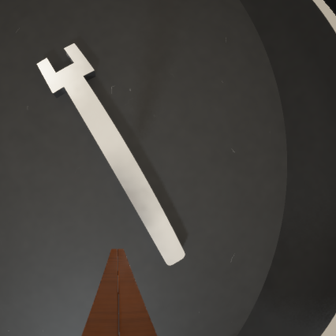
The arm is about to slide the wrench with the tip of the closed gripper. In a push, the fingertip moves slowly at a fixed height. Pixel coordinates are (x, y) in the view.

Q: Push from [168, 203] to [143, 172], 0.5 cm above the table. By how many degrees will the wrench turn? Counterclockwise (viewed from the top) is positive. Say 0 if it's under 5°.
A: 0
